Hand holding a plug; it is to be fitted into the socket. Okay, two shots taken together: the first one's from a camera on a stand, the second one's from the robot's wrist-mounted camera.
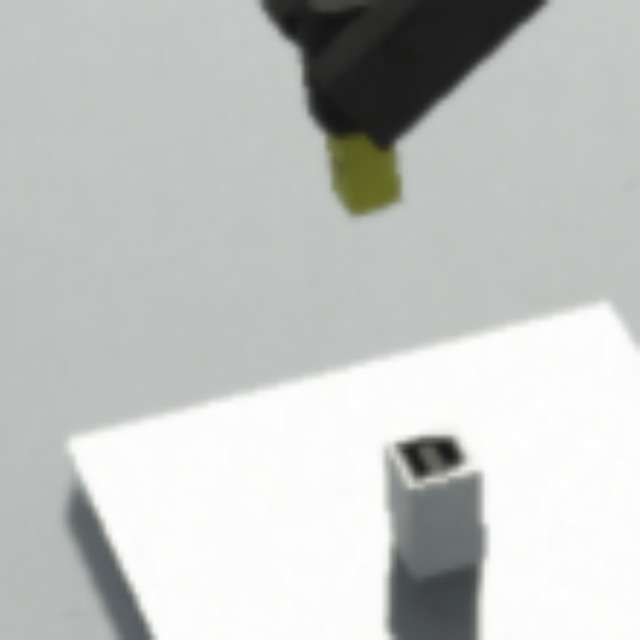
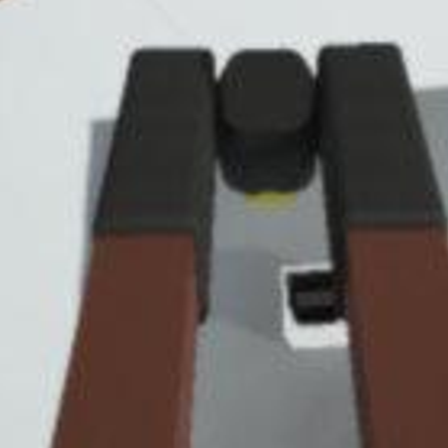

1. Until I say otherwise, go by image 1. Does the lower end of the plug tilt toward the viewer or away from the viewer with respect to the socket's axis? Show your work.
Lower end at (369, 198)
20 mm back along its center line: (351, 59)
If it were straight, that would be at (360, 69)
The difference has a component of 12.9 px away from the viewer
At about 4.54 px/mm, that's 12.9 / 4.54 = 2.8 mm
Its top leans asin(2.8 / 20) = 8° that way, so its lower end points toward the viewer
=> toward
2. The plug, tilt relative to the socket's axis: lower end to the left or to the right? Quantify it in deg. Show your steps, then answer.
Lower end at (369, 198)
20 mm back along its center line: (351, 59)
If it were straight, that would be at (360, 69)
The difference has a component of 9.0 px to the left
At about 8.05 px/mm, that's 9.0 / 8.05 = 1.1 mm
Its top leans asin(1.1 / 20) = 3° that way, so its lower end points to the right
=> 3° right
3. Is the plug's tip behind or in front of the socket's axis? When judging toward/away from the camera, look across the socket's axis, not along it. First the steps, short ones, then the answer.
Image 1: lower end at (369, 198), socket at (432, 455)
Image 2: lower end at (268, 178), socket at (314, 297)
Let g be the gap along the axis, d the offset away from image 1's camera, and s the offset to the right in image 1
s ≈ -6.1 mm
In image 1 it looks 33.1 mm out along the axis: 0.77 g + 0.64 d = 33.1
In image 2 it looks 15.1 mm out along the axis: 0.21 g - 0.71 d - 0.67 s = 15.1
Solving: g = 44.9 mm, d = -2.2 mm
=> in front
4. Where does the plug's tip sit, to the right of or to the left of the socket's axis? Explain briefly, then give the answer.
Lower end at (369, 198), socket at (432, 455)
Gap along the axis ≈ 44.9 mm
Pushed straight in, it lands at (387, 468)
Its miss has a component of 45.9 px to the left
Scale that way ≈ 7.51 px/mm
Offset = 45.9 / 7.51 = 6.1 mm
=> left
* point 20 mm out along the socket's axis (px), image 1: (425, 338)
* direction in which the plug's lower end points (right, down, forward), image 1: [0.06, 0.88, 0.48]
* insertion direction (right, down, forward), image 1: [-0.01, 0.81, 0.59]
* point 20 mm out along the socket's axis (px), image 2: (299, 271)
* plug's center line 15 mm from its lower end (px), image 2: (267, 137)
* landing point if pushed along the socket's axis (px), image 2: (310, 257)
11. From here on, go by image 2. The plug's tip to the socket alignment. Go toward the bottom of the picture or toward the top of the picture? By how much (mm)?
6.5 mm down
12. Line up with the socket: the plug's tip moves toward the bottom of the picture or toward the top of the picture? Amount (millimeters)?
6.5 mm down
